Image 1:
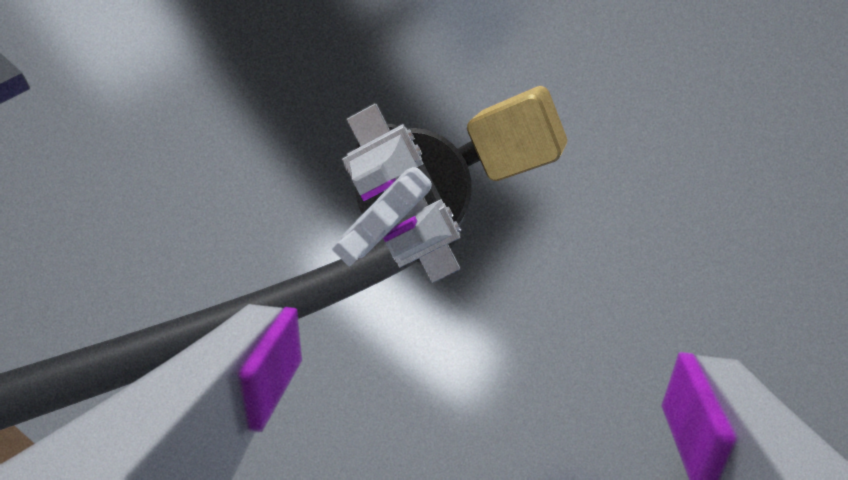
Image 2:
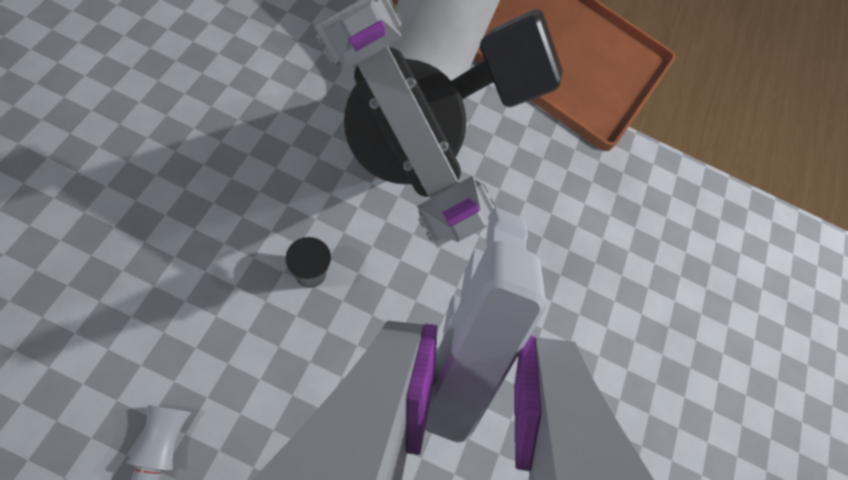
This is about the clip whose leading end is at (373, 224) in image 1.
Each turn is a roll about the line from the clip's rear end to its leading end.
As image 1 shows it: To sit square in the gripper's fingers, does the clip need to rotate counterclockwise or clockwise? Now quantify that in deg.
18° clockwise
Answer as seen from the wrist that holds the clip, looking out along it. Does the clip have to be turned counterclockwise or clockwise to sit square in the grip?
Counterclockwise
